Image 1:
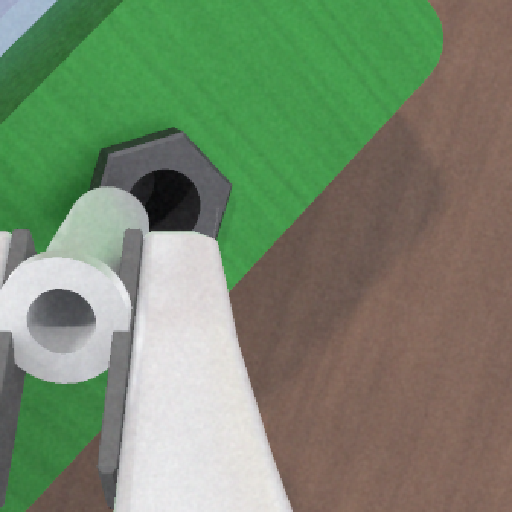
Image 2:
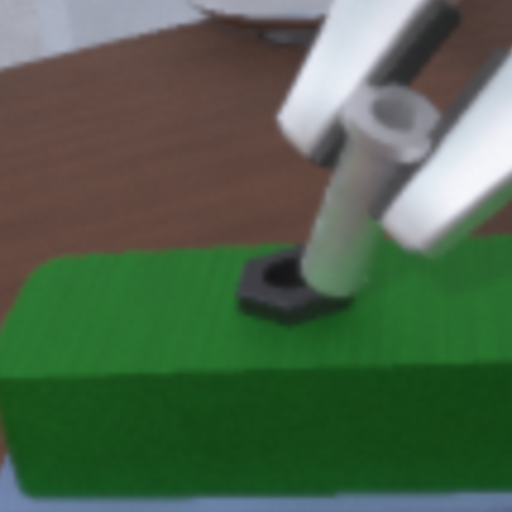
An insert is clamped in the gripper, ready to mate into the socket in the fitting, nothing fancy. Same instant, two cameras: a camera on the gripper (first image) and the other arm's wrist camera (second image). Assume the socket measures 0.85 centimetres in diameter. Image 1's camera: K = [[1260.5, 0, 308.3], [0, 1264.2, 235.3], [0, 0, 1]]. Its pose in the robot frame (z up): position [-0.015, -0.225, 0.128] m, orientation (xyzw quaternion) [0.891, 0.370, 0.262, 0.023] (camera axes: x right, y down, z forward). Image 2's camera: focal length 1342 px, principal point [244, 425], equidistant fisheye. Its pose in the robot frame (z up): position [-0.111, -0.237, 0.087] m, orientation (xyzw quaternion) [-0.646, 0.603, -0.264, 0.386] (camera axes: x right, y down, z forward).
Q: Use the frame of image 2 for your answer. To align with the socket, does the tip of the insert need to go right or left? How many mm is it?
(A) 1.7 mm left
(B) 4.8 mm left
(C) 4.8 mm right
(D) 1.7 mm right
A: B
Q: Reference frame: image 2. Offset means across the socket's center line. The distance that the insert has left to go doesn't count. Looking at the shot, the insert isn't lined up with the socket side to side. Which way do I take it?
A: Left
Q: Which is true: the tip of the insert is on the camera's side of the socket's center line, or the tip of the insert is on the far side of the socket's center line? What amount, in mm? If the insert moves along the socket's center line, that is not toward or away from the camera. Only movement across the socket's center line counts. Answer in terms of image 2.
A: Camera's side, 4.6 mm
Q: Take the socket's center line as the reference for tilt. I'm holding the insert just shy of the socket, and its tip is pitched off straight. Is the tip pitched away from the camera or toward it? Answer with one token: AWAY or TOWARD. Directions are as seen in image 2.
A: AWAY
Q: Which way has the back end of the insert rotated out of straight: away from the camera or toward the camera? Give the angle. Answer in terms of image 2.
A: Toward the camera, 19°
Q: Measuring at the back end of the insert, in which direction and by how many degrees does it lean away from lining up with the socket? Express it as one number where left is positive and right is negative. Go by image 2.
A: -19°
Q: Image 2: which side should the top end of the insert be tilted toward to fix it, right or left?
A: left
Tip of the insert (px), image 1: [109, 225]
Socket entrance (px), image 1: [163, 208]
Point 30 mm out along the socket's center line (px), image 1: [286, 285]
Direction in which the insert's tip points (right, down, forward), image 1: [0.00, -0.31, 0.95]
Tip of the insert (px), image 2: [332, 271]
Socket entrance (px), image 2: [295, 272]
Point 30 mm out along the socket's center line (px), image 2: [267, 51]
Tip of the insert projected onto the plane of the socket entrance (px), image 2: [334, 285]
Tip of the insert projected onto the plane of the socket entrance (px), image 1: [102, 221]
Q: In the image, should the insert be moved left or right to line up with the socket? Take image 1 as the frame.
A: Right
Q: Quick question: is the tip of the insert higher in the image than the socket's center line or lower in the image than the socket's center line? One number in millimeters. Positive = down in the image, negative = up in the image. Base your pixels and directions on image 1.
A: 0.6
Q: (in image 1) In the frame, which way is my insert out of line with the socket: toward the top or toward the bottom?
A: bottom
